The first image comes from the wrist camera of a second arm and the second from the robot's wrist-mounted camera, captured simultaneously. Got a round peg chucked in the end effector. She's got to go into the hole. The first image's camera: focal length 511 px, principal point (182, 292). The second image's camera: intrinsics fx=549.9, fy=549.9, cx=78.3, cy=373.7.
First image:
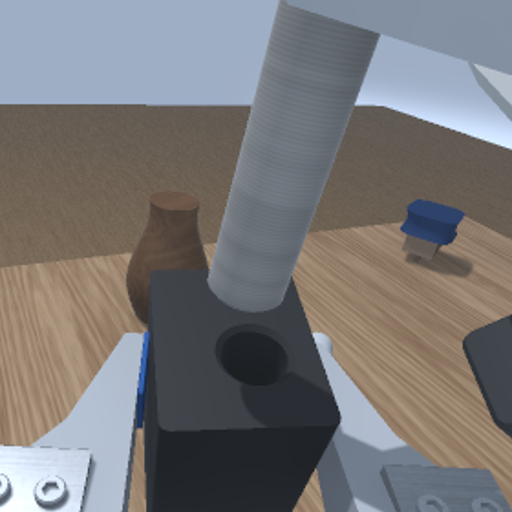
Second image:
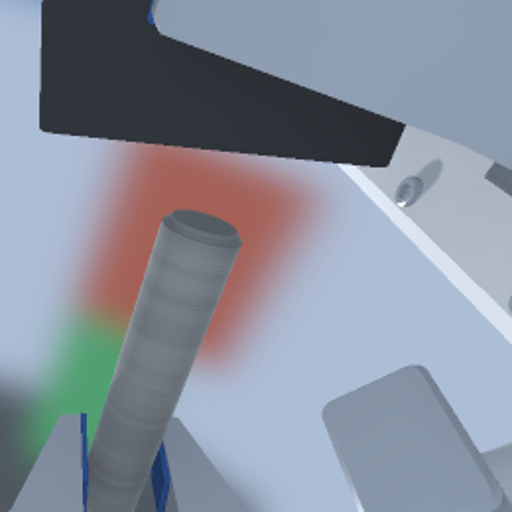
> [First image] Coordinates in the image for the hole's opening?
(255, 353)

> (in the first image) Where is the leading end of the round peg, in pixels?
(243, 293)

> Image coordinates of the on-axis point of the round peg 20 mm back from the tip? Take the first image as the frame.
(279, 177)

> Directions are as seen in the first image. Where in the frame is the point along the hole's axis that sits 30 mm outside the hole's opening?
(292, 219)

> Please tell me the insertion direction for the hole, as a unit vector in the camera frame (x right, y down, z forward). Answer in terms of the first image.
[-0.08, 0.72, 0.69]

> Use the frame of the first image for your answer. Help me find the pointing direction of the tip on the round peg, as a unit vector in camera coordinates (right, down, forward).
[-0.18, 0.80, 0.57]

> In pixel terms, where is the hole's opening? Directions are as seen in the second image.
(236, 122)

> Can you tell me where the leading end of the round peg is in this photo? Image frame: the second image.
(204, 222)

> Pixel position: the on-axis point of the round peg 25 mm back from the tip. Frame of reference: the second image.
(155, 361)

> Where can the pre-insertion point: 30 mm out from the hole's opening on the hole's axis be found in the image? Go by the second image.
(188, 322)

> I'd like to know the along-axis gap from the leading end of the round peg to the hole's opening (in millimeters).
15

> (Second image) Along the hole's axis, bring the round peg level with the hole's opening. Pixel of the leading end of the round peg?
(230, 112)

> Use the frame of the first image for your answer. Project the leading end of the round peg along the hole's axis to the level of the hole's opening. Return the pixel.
(230, 353)

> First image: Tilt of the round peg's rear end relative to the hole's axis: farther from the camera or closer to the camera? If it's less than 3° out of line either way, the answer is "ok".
farther

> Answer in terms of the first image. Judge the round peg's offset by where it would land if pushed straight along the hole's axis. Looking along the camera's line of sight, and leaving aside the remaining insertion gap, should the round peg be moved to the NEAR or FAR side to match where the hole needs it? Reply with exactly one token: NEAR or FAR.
FAR

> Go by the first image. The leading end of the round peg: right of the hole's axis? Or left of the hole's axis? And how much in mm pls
4 mm left

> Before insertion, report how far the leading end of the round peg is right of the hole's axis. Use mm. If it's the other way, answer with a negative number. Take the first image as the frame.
-4

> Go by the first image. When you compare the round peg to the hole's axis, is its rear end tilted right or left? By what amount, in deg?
4° right

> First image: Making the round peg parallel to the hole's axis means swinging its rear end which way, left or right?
left
